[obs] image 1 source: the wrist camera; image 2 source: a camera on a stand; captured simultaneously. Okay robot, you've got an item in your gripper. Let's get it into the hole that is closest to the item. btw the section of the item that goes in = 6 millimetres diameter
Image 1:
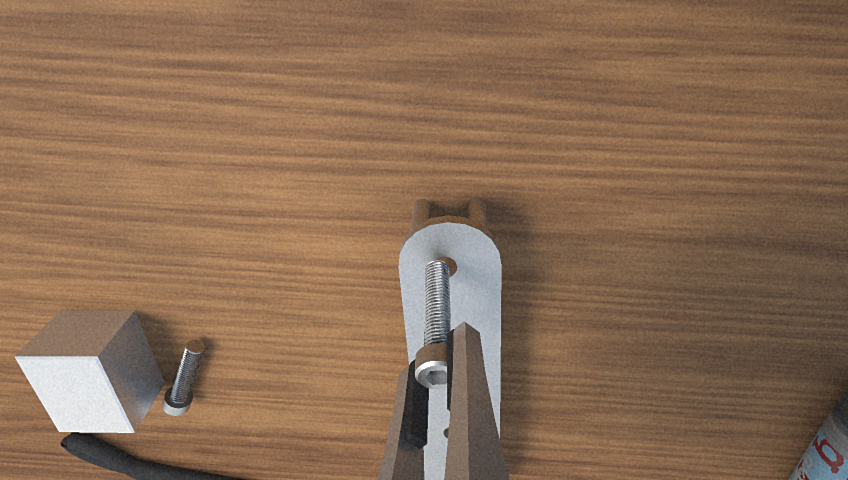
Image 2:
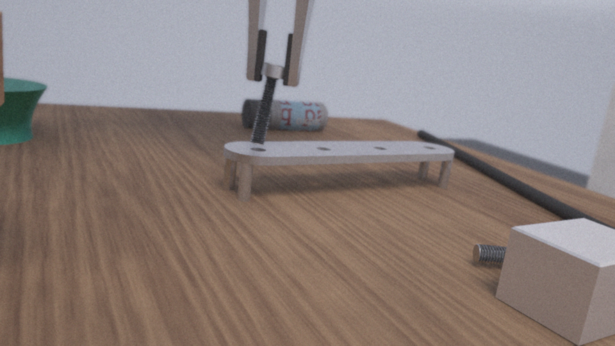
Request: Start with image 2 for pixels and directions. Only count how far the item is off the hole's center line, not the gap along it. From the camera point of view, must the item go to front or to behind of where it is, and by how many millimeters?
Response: To behind, 2.2 mm
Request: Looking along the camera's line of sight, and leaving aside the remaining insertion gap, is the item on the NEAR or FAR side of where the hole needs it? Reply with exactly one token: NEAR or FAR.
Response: NEAR
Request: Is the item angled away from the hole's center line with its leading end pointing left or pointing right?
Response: Left
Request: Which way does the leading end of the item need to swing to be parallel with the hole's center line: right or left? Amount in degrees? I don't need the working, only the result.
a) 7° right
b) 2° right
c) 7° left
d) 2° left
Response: a
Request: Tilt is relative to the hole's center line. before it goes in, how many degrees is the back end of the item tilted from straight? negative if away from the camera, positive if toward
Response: -6°
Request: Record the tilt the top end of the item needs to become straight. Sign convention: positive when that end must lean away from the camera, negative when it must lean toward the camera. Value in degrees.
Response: -6°
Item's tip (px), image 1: [437, 268]
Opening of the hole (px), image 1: [444, 267]
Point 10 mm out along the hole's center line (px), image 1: [443, 291]
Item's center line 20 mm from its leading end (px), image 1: [437, 332]
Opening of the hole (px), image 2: [258, 149]
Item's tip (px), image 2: [257, 143]
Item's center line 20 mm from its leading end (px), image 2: [268, 93]
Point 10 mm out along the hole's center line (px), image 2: [260, 124]
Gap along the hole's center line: 2.8 mm
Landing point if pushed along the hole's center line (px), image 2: [256, 150]
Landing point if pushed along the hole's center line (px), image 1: [437, 262]
